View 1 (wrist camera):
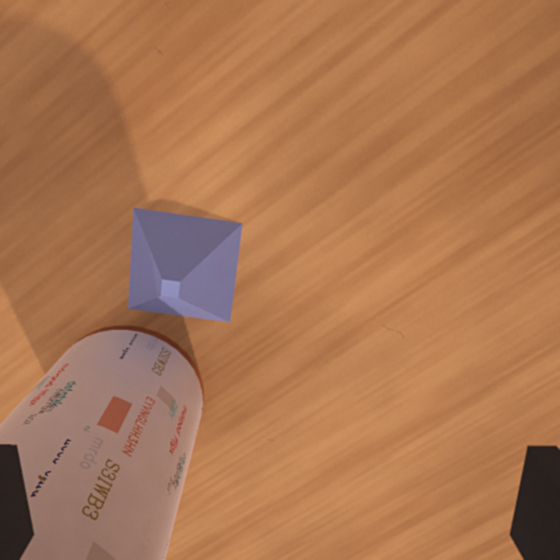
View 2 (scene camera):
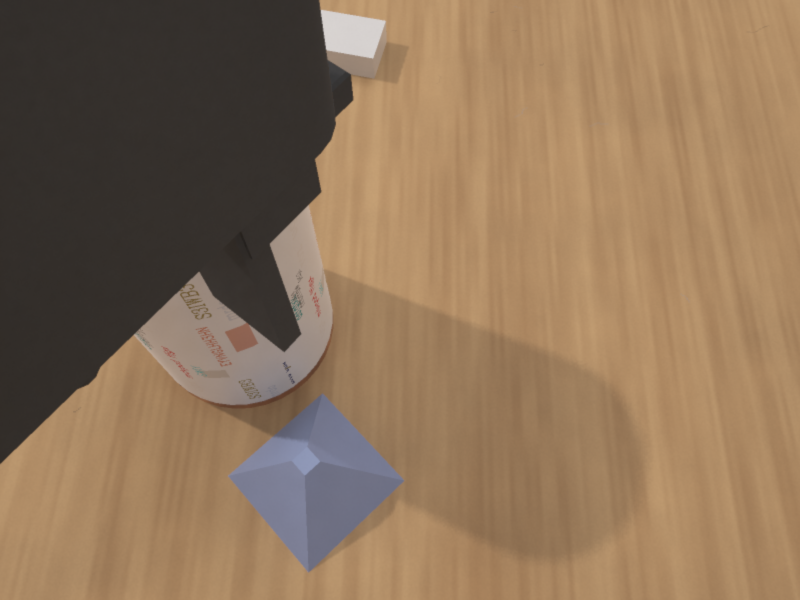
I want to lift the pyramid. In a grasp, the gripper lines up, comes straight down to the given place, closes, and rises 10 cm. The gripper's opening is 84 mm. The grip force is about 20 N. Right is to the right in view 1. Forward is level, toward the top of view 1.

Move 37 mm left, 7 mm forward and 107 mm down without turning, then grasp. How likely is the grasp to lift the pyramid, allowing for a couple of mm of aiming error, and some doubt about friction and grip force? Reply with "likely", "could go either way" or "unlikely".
could go either way

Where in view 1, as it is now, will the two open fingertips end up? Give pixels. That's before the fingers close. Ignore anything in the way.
(64, 266) and (287, 268)
